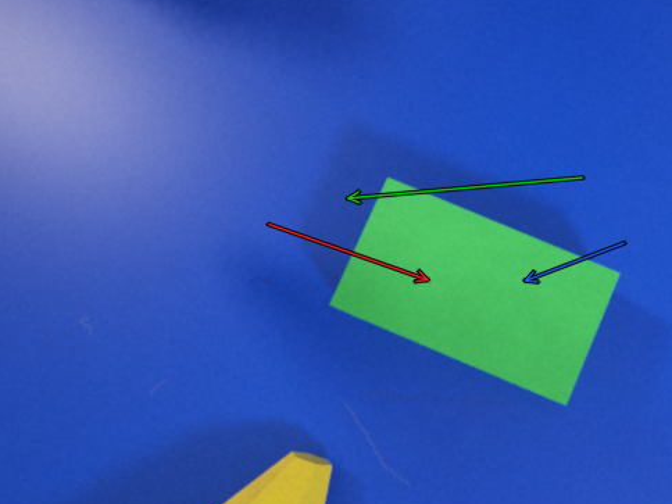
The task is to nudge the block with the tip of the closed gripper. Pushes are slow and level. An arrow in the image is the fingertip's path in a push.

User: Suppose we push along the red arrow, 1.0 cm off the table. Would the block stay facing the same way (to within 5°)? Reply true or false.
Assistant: true
